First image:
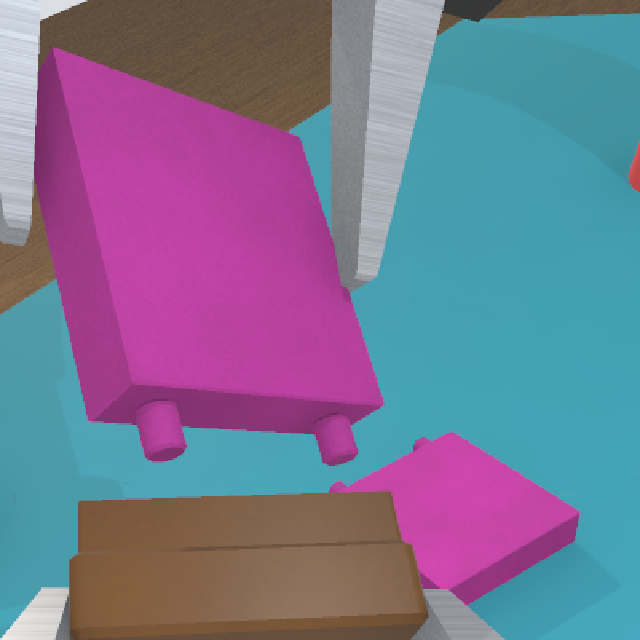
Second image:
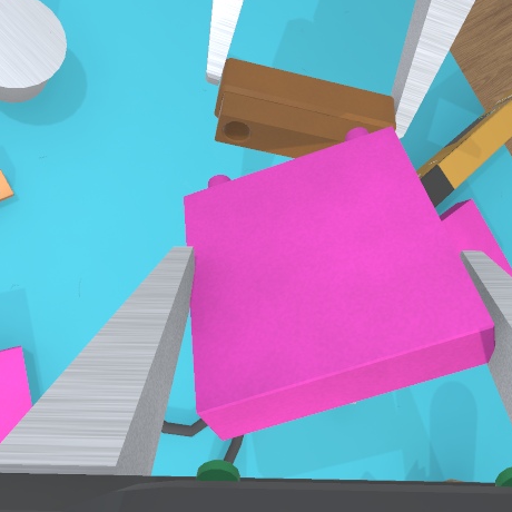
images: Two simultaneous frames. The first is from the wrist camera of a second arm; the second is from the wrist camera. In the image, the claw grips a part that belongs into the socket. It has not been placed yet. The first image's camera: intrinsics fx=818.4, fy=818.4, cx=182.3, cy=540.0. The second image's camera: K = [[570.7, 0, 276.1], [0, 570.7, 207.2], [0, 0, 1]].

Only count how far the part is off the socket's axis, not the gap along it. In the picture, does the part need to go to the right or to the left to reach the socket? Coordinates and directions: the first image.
It needs to go to the left.
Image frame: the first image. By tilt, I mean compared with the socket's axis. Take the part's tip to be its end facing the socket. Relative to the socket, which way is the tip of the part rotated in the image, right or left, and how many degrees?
Right, 8 degrees
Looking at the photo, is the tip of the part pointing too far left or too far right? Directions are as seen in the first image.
It's pointing too far right.
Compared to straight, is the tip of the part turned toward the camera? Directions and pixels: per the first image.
No
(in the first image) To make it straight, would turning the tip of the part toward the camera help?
Yes
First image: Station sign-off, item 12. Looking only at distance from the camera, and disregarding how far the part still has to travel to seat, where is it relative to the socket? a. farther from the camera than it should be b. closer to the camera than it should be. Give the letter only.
b
